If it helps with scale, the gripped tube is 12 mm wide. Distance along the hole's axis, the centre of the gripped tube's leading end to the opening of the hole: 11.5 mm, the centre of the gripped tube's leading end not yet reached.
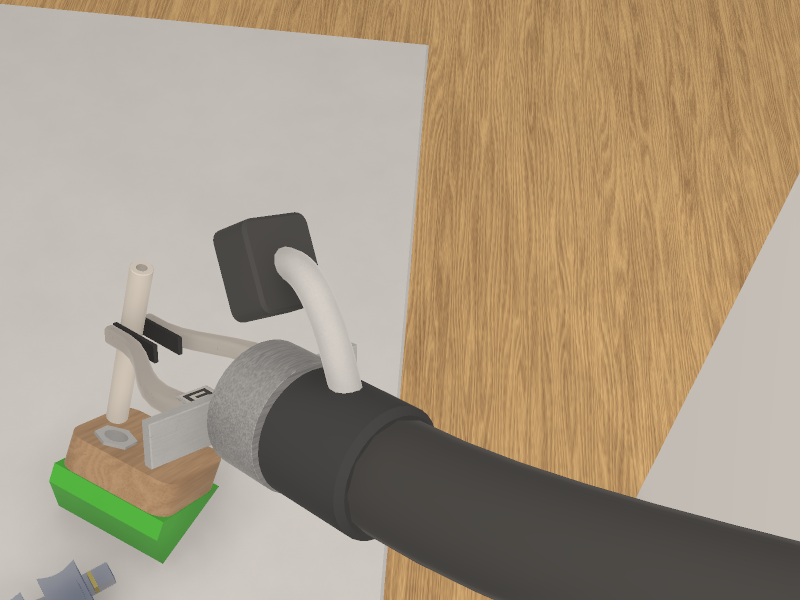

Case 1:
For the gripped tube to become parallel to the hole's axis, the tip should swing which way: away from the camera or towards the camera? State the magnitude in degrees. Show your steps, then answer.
If it were straight, the gripped tube would be seen about 64° from end-on
It's seen about 45° from end-on
Its back end leans 64 - 45 = 19° towards the camera, so its tip points away from the camera
So: 19° towards
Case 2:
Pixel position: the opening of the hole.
x=116, y=435
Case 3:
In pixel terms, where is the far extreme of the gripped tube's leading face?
x=119, y=408
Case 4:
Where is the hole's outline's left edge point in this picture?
x=104, y=432
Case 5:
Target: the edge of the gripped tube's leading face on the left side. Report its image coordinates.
x=106, y=413
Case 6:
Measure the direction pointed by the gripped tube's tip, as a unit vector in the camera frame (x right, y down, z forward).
[-0.27, 0.77, 0.58]
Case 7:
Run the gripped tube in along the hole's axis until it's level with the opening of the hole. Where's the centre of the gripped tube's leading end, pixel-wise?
x=111, y=434
